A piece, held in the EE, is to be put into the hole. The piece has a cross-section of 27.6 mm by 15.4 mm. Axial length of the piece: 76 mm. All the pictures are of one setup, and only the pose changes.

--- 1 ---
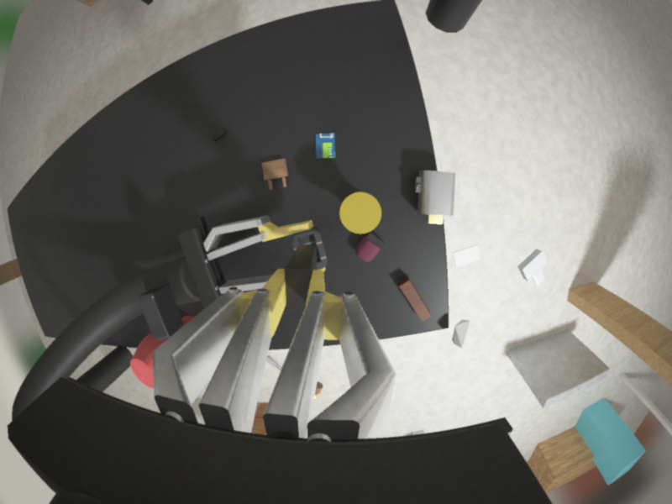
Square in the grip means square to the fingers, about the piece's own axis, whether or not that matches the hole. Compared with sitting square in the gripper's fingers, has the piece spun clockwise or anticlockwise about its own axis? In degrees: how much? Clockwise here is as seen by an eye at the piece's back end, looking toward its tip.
2° anticlockwise
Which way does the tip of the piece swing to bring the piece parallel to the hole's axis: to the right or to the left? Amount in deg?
0°
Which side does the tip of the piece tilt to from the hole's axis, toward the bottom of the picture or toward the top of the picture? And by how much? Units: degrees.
0°
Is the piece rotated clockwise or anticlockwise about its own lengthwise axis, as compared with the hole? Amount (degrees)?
15° clockwise
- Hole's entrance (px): [309, 250]
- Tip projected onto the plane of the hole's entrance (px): [310, 252]

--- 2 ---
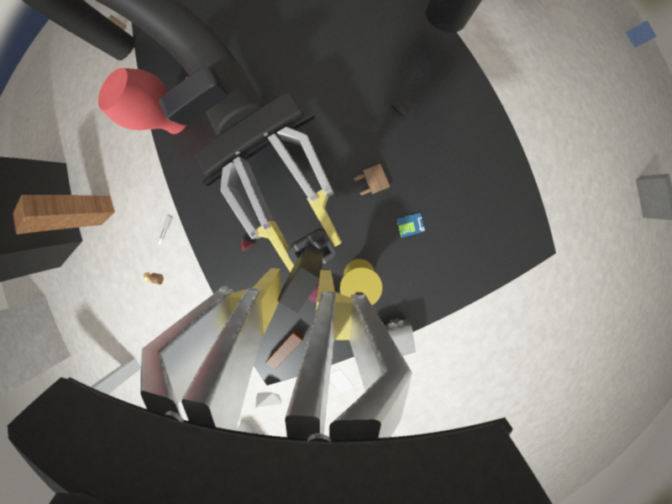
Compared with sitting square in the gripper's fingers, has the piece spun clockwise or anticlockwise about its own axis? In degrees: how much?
32° clockwise
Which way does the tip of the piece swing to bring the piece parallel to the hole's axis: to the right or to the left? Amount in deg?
0°
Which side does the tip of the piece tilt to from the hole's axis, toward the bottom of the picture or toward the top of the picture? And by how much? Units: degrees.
0°
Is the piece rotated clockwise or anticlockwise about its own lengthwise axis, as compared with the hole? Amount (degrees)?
26° anticlockwise
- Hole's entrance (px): [313, 252]
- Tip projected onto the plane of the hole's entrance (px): [308, 256]

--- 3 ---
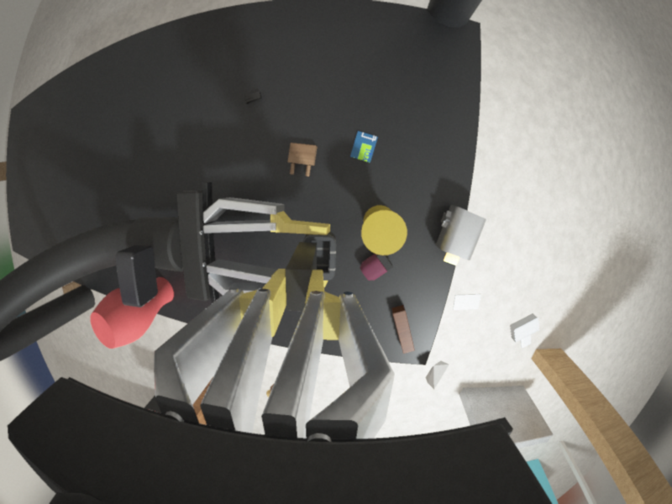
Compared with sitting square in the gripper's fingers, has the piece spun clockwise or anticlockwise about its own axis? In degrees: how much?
0°
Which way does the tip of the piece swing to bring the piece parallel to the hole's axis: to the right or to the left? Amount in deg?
0°
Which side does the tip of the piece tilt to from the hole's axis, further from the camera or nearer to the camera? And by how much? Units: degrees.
0°
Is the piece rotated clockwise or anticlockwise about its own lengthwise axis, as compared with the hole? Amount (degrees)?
0°
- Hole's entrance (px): [319, 256]
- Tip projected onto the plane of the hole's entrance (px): [308, 257]
